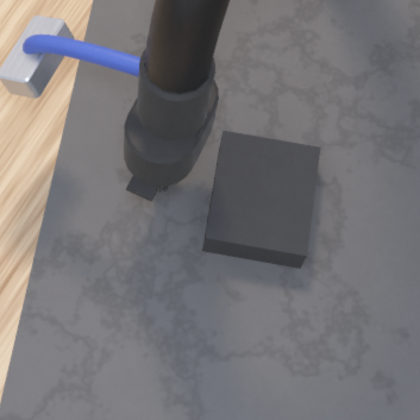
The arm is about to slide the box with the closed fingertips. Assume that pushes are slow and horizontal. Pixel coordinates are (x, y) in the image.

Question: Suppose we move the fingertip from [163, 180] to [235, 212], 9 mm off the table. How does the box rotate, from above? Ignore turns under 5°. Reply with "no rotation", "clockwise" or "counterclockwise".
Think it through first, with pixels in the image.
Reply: In the image, it goes mostly right.
The center of mass is at [261, 199].
The push's line passes below the center of mass.
Pushing right, below the center of mass, turns it counterclockwise.
Answer: counterclockwise
